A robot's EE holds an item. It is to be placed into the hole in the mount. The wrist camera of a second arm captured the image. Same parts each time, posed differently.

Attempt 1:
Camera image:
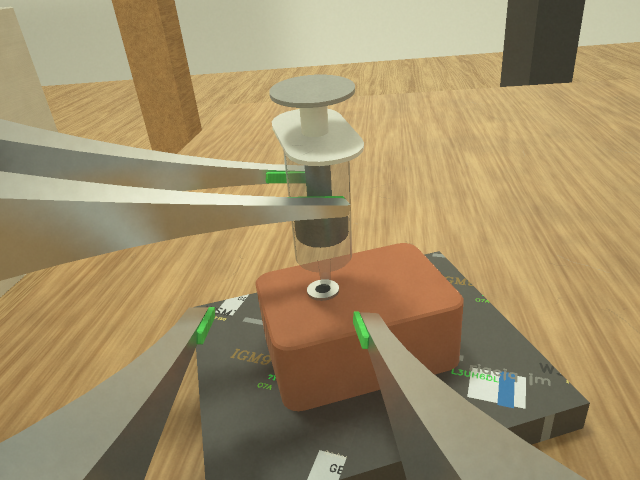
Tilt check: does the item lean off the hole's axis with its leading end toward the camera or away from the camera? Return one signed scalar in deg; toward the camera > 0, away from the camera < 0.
-6
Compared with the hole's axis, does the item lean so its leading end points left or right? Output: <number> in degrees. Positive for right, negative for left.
-1
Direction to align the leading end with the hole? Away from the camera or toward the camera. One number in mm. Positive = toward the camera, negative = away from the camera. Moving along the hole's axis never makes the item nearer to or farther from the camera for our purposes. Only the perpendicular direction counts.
+3.5
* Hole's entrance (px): (322, 288)

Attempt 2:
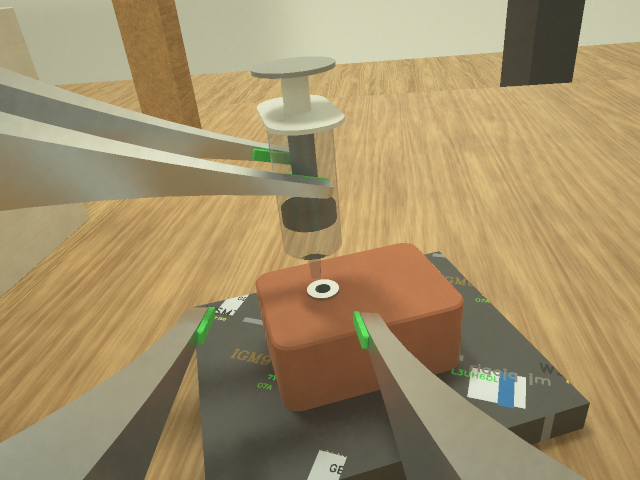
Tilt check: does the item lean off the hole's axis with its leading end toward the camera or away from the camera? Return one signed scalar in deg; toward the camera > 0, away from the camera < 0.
0
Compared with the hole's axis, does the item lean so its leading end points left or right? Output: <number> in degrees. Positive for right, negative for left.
0
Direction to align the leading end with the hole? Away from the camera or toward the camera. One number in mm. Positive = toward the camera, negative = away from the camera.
-0.4
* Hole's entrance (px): (322, 288)

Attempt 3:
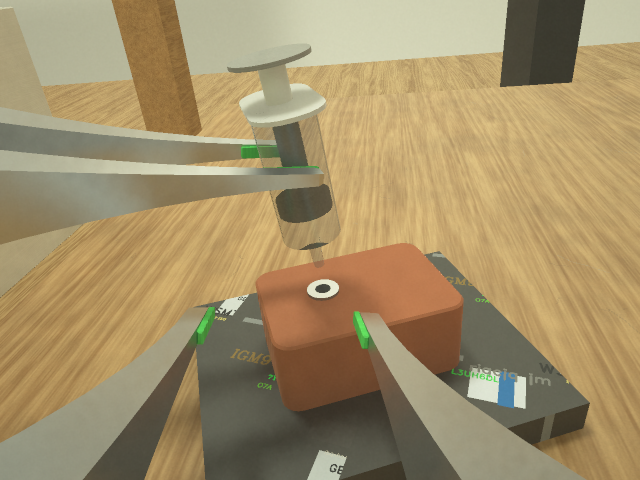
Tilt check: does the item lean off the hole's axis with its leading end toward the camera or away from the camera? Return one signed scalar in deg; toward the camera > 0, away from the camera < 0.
-1
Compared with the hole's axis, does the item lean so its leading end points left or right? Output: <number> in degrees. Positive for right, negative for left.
+6
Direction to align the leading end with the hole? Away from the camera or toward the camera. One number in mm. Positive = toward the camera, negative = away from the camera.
+1.3
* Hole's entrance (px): (322, 288)

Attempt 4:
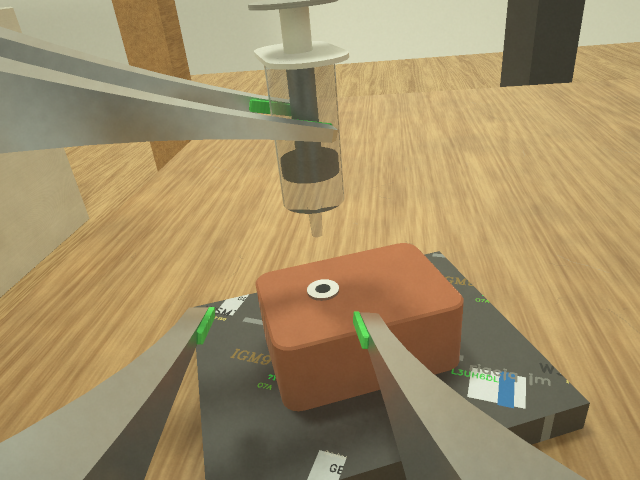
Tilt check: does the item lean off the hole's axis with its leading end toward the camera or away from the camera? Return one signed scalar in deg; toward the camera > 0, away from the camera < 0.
0
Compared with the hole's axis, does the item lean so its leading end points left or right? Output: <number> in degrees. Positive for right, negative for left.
0
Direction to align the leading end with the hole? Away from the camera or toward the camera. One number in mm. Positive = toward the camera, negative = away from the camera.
0.0
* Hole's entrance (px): (322, 288)

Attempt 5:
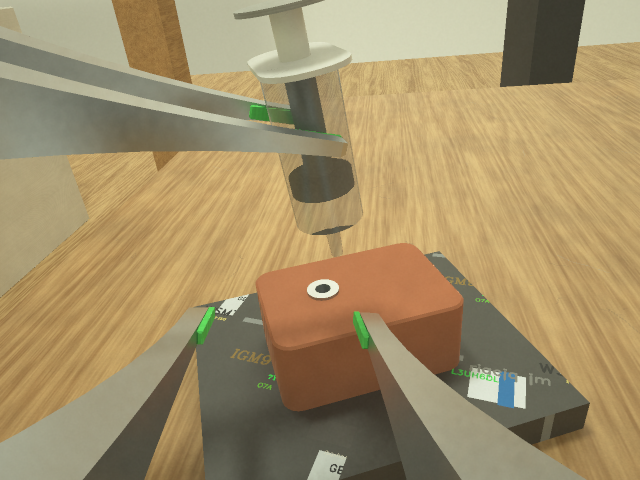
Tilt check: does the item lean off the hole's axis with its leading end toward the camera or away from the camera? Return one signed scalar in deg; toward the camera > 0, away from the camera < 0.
-1
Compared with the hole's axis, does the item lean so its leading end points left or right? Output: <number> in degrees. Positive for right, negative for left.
+6
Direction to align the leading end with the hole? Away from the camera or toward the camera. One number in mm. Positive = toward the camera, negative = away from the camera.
-18.0
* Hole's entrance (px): (322, 288)

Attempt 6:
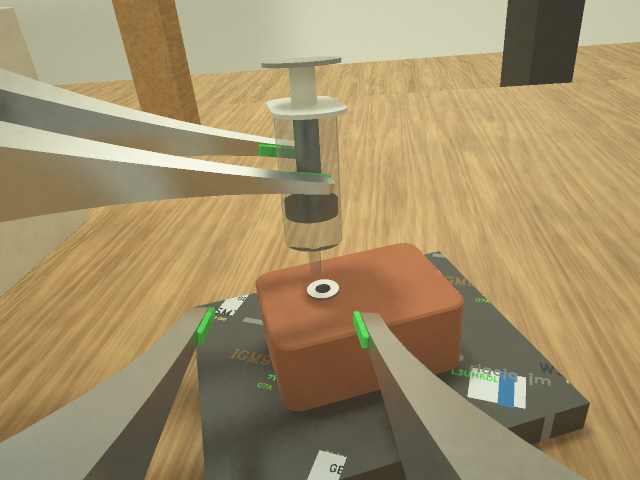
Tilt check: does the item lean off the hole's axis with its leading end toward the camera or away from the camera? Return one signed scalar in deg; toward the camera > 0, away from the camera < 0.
+6
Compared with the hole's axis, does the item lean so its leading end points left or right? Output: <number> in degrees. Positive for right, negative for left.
-2
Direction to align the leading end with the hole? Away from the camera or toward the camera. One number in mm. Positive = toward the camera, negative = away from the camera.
+2.1
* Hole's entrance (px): (322, 288)

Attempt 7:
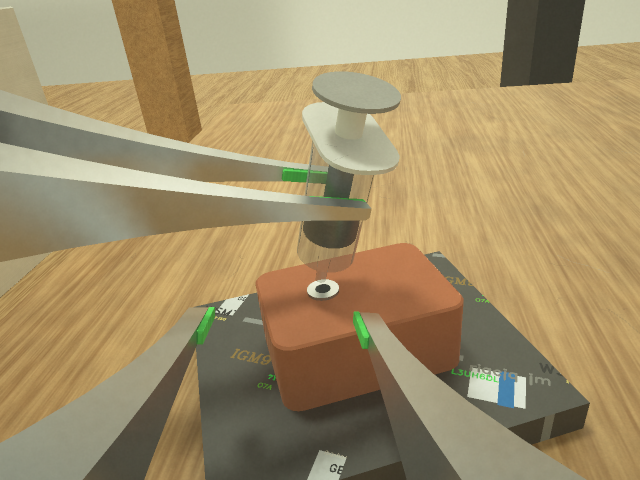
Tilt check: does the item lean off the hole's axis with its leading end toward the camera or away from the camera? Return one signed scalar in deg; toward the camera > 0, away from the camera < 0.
-11
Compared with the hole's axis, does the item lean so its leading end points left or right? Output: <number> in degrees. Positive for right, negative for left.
-12
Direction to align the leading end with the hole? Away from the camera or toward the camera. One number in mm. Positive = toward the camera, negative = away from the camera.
+2.4
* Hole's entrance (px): (322, 288)

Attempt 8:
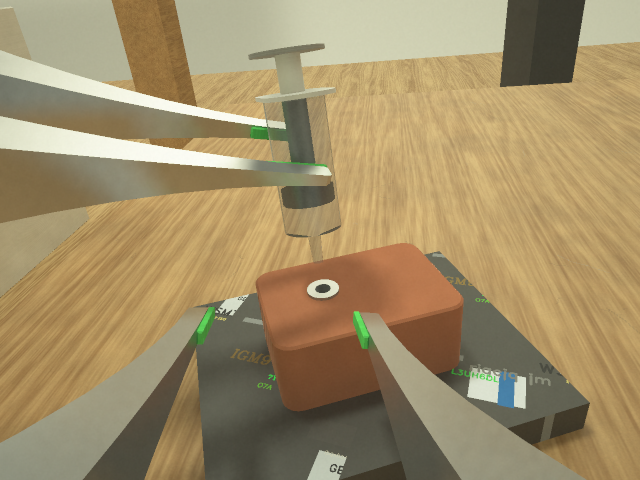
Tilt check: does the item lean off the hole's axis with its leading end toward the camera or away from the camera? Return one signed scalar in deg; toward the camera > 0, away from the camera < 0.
+10
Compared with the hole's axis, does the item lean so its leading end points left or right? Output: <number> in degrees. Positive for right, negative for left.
+2
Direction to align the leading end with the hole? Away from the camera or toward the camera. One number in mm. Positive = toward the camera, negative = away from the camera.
+4.8
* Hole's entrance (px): (322, 288)
